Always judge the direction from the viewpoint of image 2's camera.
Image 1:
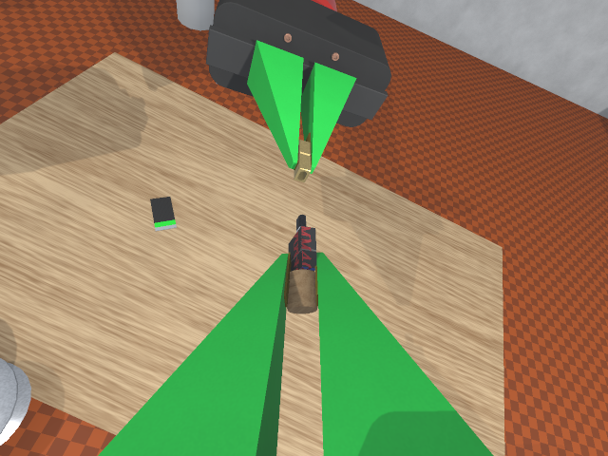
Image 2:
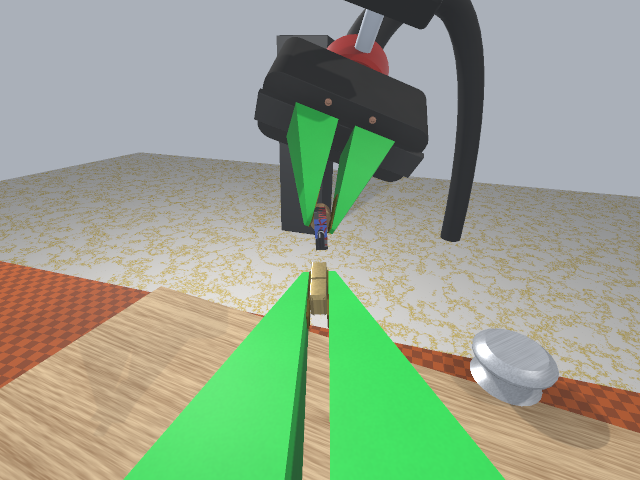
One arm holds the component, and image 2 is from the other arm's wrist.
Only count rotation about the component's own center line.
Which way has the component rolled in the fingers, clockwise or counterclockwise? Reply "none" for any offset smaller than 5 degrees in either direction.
counterclockwise
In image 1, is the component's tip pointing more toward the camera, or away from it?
away
